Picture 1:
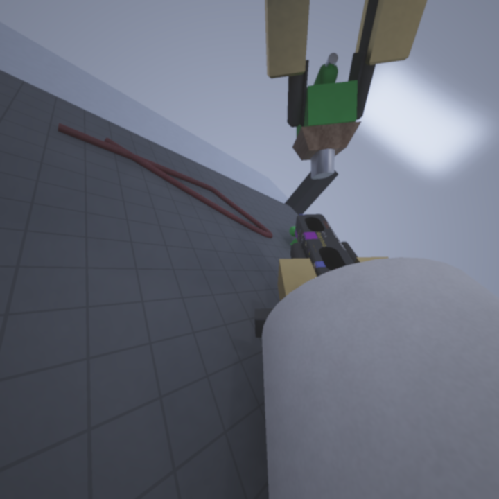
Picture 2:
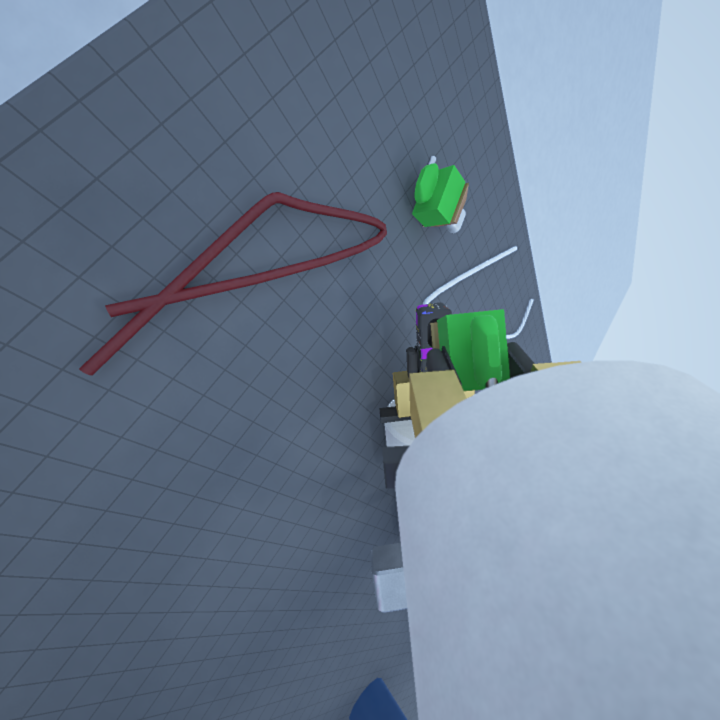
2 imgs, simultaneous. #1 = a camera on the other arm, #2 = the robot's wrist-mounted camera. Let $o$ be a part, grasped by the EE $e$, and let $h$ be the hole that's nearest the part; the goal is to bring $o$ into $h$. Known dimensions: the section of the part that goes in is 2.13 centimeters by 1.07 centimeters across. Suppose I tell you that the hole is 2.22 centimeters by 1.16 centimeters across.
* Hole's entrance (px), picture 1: (314, 224)
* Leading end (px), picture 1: (322, 176)
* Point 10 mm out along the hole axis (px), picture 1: (316, 211)
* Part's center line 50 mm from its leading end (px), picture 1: (321, 87)
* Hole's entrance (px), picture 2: (435, 333)
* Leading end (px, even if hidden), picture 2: (452, 351)
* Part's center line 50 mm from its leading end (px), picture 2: (485, 350)
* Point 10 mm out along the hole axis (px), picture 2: (440, 339)
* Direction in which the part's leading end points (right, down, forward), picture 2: [0.05, -0.02, 1.00]
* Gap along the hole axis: 33.7 mm
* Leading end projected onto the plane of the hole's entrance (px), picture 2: (435, 330)
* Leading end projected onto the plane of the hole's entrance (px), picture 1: (313, 222)
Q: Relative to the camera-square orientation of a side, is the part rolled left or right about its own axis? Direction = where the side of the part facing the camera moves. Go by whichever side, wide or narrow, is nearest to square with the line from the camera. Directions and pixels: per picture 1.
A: Right
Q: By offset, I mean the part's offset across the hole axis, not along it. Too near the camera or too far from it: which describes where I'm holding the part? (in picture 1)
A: Too far from it.
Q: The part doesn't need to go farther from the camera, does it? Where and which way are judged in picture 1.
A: No, it doesn't.
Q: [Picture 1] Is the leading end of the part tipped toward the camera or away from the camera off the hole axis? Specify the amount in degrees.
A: Toward, 25°
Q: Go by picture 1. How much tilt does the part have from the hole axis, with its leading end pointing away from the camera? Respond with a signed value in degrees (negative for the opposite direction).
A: -25
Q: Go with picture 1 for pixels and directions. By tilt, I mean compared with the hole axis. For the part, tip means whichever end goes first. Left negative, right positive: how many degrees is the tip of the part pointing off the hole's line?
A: 11°
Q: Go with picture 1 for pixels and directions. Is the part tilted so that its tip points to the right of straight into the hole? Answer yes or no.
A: yes
